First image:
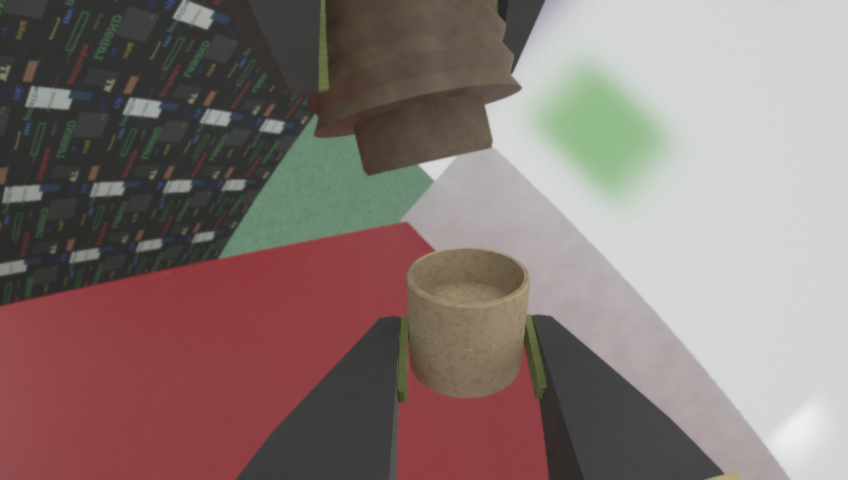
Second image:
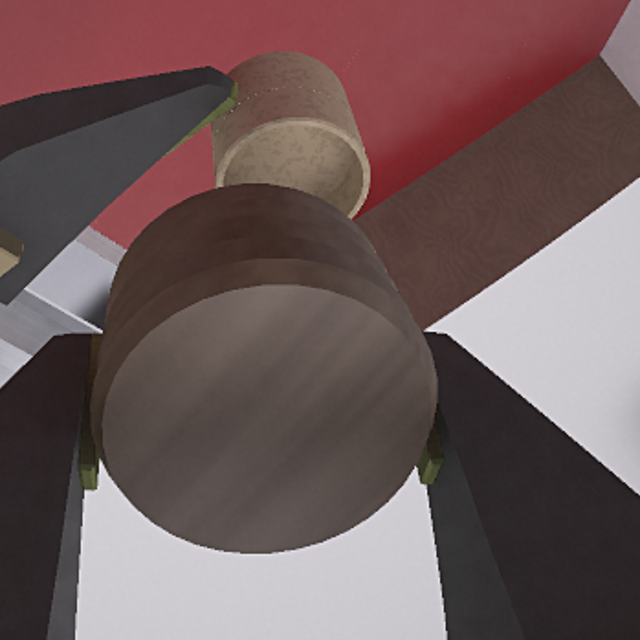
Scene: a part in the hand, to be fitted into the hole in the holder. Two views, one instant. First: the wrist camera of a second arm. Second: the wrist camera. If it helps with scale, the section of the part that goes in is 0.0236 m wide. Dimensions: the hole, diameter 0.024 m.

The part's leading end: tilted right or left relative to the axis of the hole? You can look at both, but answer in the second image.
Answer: Left
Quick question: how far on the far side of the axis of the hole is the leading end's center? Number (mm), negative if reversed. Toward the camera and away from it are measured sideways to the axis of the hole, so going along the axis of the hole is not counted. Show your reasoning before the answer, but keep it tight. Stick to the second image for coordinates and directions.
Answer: The second image: leading end at [244, 289], hole at [293, 185]
The first image: leading end at [429, 161], hole at [468, 272]
Let g be the gap along the axis, d the offset away from the second image's camera, and s the offset to the right in the second image
s ≈ -9.7 mm
In the second image it looks 13.1 mm out along the axis: 0.6 g + 0.8 d + 0.05 s = 13.1
In the first image it looks 19.5 mm out along the axis: 0.88 g - 0.25 d + 0.4 s = 19.5
Solving: g = 25.9 mm, d = -2.4 mm
So: -2.4
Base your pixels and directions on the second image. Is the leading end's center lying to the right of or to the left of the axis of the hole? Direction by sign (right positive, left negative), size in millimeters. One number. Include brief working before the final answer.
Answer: Leading end at [244, 289], hole at [293, 185]
Gap along the axis ≈ 25.7 mm
Pushed straight in, it lands at [234, 183]
Its miss has a component of 57.7 px left
Scale that way ≈ 5.96 px/mm
Offset = 57.7 / 5.96 = 9.7 mm
So: -9.7
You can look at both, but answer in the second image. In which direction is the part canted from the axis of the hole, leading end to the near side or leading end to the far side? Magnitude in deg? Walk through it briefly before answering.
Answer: Leading end at [244, 289]
30 mm back along its center line: [264, 406]
If it were straight, that would be at [258, 464]
The difference has a component of 46.8 px to the near side
At about 5.14 px/mm, that's 46.8 / 5.14 = 9.1 mm
Its back end leans asin(9.1 / 30) = 18° that way, so its leading end points to the far side
So: Far side, 18°
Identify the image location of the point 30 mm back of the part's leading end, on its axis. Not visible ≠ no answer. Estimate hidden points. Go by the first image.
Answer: [392, 5]
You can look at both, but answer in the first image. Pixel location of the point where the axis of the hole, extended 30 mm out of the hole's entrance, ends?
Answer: [470, 131]
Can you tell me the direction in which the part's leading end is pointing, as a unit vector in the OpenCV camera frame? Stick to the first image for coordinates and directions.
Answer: [0.22, 0.96, 0.17]
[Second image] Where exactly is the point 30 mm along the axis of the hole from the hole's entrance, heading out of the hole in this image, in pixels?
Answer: [316, 312]
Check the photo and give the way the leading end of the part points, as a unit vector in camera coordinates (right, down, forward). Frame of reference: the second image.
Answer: [0.01, -0.33, 0.94]
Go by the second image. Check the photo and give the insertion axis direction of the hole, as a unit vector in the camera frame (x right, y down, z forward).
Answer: [0.01, -0.60, 0.80]
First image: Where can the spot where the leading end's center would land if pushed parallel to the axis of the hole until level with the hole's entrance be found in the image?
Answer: [431, 288]
